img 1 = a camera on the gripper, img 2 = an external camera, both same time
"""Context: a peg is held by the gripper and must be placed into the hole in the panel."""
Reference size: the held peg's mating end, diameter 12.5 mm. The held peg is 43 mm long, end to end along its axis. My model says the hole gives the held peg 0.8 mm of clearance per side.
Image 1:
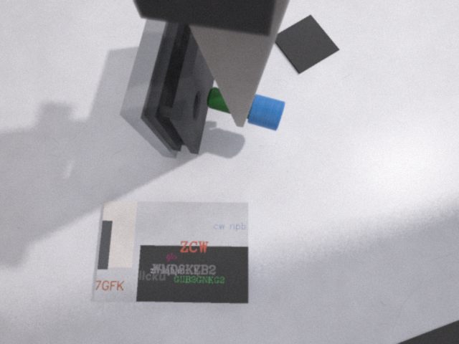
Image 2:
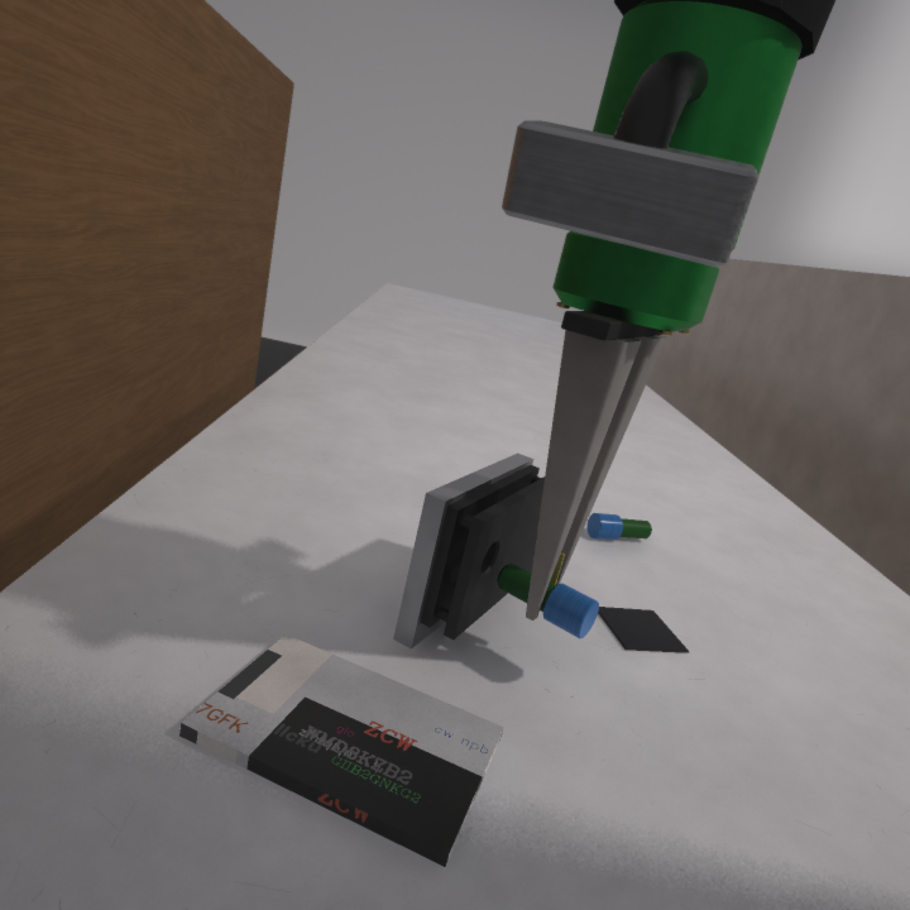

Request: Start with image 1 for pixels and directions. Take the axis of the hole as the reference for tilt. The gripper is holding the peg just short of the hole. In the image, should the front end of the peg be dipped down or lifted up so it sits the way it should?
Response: down
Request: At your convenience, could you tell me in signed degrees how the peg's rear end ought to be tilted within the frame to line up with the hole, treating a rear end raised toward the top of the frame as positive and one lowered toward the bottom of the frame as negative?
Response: +6°
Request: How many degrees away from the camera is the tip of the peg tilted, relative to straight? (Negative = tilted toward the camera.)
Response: 3°
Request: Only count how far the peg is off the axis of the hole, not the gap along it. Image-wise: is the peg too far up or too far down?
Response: Too far up
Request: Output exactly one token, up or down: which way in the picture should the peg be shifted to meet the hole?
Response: down
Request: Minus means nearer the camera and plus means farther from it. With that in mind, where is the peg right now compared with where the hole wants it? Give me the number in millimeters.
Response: +14.7 mm
